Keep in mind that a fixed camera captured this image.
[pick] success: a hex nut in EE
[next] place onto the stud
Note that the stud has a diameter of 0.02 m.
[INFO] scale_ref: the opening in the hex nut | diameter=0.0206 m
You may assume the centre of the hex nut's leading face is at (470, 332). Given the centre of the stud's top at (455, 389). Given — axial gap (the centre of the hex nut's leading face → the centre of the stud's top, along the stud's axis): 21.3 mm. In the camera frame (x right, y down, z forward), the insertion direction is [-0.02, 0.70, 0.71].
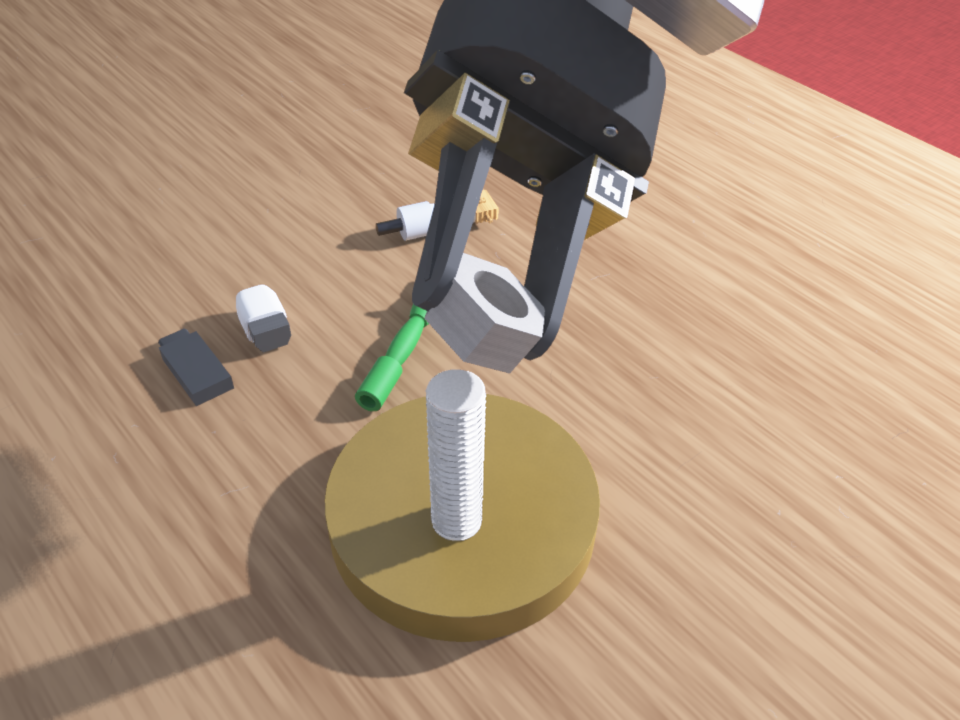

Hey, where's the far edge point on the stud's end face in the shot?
(455, 369)
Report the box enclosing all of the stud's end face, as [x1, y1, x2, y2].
[428, 369, 483, 409]
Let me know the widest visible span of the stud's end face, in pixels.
55
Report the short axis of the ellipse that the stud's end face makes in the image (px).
40
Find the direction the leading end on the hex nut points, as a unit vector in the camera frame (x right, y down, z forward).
[-0.56, 0.67, 0.48]
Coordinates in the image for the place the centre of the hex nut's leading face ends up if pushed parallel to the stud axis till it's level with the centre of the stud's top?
(470, 378)
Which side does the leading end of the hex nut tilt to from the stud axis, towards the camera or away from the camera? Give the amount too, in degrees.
9° towards
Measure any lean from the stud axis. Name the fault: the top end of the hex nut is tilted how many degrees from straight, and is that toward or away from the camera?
9 degrees away from the camera
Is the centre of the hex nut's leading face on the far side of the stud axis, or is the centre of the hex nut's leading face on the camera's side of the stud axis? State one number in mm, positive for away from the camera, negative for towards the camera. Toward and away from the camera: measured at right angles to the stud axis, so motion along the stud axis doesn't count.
4.9
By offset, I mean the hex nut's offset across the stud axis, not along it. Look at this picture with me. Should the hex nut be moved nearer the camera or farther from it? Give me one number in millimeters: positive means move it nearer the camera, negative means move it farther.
+4.9 mm
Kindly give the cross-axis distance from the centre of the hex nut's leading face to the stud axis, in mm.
6.9
